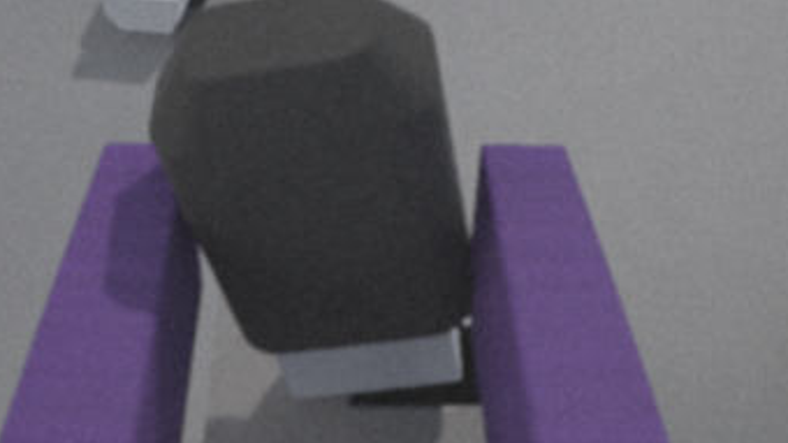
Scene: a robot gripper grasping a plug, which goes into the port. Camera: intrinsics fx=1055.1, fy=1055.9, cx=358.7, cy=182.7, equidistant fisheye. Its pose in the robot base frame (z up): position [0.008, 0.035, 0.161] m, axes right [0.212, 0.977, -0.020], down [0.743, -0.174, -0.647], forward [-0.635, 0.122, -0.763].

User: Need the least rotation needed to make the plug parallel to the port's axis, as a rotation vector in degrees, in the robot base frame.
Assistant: [-9, 4, 0]
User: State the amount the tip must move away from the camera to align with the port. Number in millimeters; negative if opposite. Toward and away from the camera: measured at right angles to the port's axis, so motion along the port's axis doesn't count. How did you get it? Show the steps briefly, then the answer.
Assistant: Tip at (375, 350), port at (434, 364)
Gap along the axis ≈ 1.8 mm
Pushed straight in, it lands at (376, 357)
Its miss has a component of 5.1 px away from the camera
Scale that way ≈ 6.93 px/mm
Offset = 5.1 / 6.93 = 0.7 mm
So: -0.7
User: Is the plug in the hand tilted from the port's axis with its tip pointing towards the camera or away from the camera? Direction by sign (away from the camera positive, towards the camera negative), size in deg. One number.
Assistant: -2
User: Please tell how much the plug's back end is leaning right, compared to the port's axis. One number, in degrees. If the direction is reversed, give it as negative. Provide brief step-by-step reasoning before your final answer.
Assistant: Tip at (375, 350)
50 mm back along its center line: (277, 36)
If it were straight, that would be at (371, 44)
The difference has a component of 95.6 px left
At about 11.46 px/mm, that's 95.6 / 11.46 = 8.3 mm
Its back end leans asin(8.3 / 50) = 10° that way, so its tip points right
So: -10
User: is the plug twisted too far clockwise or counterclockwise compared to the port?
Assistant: counterclockwise
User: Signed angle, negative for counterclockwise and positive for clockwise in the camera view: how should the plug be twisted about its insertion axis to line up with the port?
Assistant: 2°
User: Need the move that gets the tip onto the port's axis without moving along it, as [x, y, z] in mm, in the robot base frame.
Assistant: [2.6, 6.8, 0.0]
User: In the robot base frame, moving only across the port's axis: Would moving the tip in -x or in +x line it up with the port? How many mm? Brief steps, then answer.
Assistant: Move right ≈ 7.2 mm, along [0.26, 0.97, 0.00]
Move away from the camera ≈ -0.7 mm, along [-0.97, 0.26, 0.00]
x: 7.2 × 0.26 + -0.7 × -0.97 = 2.6 mm
So: 2.6 mm +x
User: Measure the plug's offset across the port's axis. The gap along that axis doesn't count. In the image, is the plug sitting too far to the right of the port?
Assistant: No
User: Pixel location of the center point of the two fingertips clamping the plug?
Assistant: (334, 221)
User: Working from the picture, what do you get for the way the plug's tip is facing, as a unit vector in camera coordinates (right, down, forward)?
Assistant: [0.18, 0.67, 0.72]
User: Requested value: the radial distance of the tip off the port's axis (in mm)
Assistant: 7.3
